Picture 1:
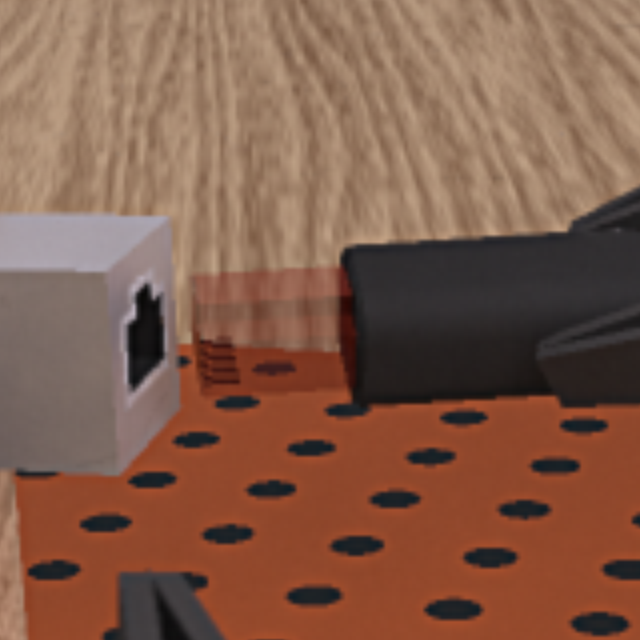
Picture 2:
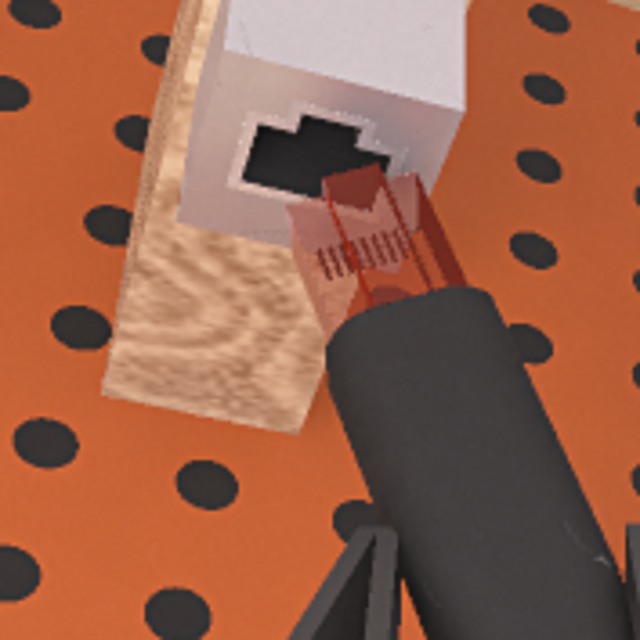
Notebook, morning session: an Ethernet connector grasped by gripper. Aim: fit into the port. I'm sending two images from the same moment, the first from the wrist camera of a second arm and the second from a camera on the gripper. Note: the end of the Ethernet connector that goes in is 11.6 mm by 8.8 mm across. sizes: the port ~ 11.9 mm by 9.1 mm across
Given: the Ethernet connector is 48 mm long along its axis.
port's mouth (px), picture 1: x=145, y=342
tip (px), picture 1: x=195, y=335
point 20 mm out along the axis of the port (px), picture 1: x=346, y=349
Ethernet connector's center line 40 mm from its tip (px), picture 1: x=602, y=310
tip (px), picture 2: x=352, y=211
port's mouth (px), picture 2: x=315, y=168
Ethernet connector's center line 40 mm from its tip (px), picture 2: x=517, y=595
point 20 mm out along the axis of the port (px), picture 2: x=302, y=332
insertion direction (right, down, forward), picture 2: [-0.01, -0.75, 0.66]
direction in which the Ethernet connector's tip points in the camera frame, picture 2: [-0.35, -0.79, 0.51]
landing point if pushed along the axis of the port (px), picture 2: x=354, y=180
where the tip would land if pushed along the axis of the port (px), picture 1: x=156, y=334

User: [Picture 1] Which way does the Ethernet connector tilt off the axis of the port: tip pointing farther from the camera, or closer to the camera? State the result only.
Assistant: closer

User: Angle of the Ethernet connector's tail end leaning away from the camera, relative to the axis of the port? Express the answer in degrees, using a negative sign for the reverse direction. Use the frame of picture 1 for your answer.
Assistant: 21

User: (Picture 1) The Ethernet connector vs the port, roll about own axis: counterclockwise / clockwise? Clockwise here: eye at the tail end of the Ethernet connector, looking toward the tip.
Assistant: counterclockwise

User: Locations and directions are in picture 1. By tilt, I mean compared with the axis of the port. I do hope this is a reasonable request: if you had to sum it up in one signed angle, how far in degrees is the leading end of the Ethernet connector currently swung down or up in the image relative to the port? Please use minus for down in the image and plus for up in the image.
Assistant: -5°

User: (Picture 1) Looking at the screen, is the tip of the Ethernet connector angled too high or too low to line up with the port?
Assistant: Too low

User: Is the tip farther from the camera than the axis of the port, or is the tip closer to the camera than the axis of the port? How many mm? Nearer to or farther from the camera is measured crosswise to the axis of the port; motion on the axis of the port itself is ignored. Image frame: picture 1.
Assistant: farther, 3 mm

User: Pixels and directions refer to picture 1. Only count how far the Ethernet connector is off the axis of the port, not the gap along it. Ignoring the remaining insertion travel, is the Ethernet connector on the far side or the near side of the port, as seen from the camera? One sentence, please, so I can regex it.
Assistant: It is on the far side.

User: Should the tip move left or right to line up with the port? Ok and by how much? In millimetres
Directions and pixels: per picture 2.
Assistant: left, 3 mm
